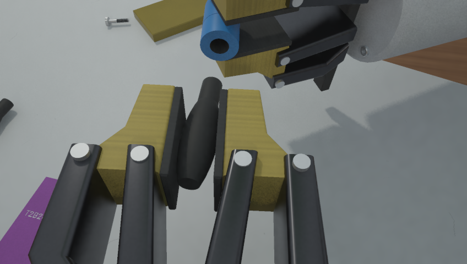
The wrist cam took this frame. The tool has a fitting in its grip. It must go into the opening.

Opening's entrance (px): (219, 46)
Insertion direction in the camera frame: [0.03, -0.81, 0.59]

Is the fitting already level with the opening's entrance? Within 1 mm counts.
No
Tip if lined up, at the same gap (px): (216, 83)
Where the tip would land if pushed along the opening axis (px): (216, 47)
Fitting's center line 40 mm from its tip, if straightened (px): (202, 184)

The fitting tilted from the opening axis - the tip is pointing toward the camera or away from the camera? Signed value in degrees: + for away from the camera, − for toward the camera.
3

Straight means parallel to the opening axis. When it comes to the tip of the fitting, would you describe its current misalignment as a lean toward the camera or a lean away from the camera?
Away

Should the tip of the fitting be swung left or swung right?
It should be swung left.

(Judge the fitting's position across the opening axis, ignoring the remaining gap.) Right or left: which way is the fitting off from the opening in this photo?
It's off to the left.

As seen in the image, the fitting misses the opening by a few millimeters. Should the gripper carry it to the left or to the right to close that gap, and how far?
To the right, 1 mm
